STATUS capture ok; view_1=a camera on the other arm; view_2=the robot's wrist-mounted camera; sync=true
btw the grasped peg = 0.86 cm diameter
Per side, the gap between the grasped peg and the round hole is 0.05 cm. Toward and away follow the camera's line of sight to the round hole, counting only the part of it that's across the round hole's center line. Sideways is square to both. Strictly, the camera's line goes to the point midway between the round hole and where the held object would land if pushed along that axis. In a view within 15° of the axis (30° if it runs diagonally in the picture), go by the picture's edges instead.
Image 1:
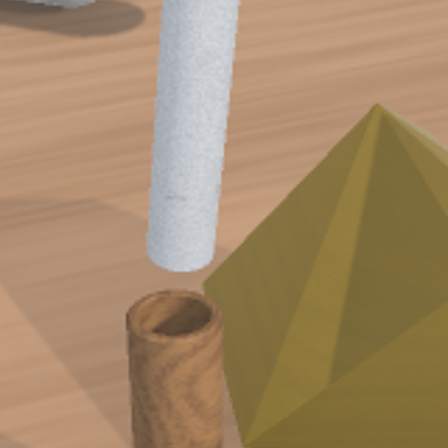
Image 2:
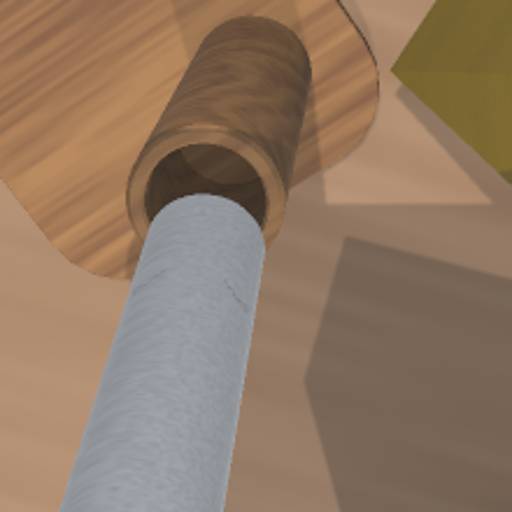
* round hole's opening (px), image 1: (174, 313)
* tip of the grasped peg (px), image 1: (179, 254)
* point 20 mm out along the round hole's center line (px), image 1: (169, 178)
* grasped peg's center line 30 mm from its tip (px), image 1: (196, 46)
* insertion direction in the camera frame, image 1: [0.01, 0.81, 0.58]
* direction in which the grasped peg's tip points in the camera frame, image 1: [-0.09, 0.74, 0.66]
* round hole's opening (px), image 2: (204, 202)
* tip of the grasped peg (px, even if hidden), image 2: (206, 243)
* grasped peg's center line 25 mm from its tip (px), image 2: (155, 457)
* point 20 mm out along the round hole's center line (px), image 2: (167, 304)
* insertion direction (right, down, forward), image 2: [0.01, -0.29, 0.96]
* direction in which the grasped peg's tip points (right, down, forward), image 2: [0.01, -0.42, 0.91]
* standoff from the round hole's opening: 9 mm
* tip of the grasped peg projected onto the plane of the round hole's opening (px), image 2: (220, 203)
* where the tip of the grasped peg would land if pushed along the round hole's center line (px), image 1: (181, 310)
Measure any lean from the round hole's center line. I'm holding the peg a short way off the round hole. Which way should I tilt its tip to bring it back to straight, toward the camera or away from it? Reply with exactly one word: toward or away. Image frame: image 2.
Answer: away
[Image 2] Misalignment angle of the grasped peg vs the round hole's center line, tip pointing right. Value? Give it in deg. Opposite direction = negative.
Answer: -3
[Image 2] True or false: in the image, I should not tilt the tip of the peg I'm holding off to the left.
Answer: True
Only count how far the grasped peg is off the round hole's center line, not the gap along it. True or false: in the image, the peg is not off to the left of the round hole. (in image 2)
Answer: True
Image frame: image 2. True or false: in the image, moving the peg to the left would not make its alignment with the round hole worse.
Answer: True
